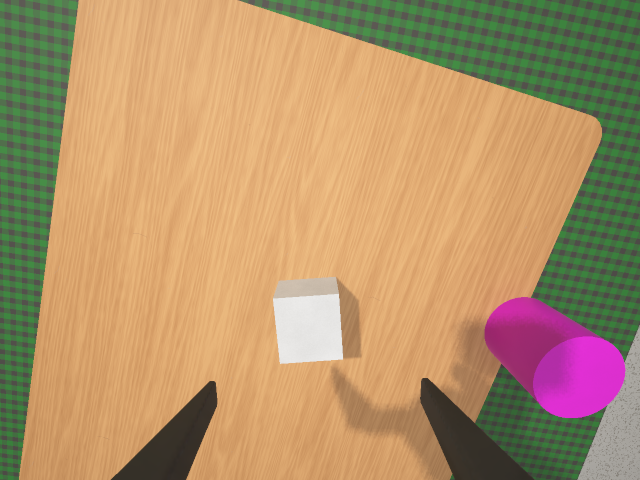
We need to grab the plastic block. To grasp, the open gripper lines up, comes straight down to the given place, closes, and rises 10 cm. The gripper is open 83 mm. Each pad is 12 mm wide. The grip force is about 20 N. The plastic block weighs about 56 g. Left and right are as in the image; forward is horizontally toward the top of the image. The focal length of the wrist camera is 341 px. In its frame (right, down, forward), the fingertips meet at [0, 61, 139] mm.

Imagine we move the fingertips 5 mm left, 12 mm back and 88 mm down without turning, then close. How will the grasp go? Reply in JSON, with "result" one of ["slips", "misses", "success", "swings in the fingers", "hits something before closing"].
{"result": "success"}

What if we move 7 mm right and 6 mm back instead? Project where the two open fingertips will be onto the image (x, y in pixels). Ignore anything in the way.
[234, 405] and [436, 402]

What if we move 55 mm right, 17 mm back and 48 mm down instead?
[342, 361] and [491, 359]
